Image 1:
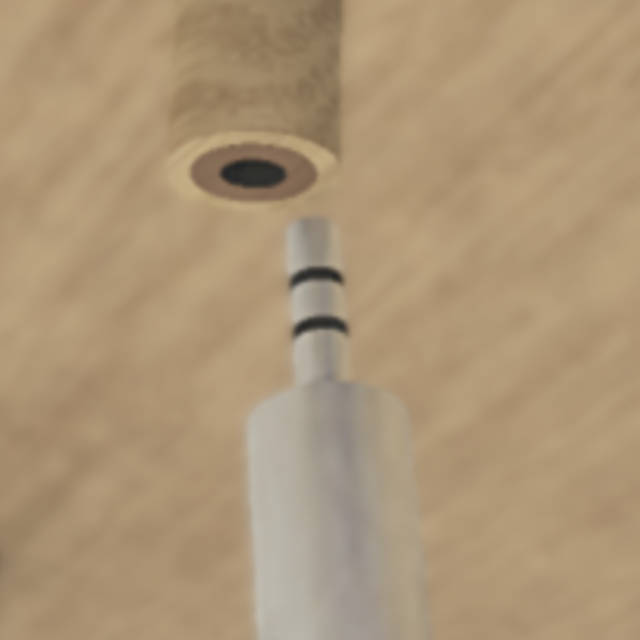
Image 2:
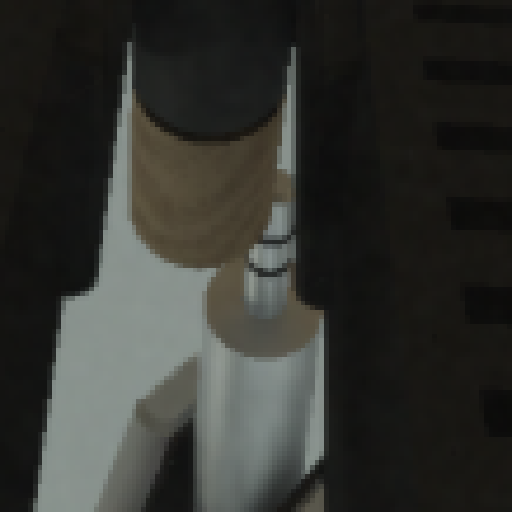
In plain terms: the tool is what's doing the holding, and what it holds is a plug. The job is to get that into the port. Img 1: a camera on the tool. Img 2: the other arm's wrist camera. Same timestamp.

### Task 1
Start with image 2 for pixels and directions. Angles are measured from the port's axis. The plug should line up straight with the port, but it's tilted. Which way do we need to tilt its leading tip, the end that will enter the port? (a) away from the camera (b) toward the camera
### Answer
b
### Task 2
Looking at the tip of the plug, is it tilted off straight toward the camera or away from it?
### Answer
Away
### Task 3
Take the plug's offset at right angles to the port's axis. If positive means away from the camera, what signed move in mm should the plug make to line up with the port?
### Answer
-3 mm
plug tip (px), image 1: (311, 224)
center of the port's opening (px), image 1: (253, 173)
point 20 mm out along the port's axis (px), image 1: (245, 484)
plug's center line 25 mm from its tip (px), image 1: (341, 594)
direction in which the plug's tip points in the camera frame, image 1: [-0.08, -0.81, 0.58]
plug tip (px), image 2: (275, 181)
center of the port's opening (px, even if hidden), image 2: (200, 199)
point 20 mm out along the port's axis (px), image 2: (190, 340)
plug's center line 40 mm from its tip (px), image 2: (244, 503)
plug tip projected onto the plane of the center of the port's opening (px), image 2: (276, 173)
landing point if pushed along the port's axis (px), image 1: (312, 210)
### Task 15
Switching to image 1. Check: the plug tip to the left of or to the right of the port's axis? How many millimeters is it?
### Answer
right, 4 mm
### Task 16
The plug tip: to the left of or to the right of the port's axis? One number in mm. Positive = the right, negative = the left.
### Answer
4
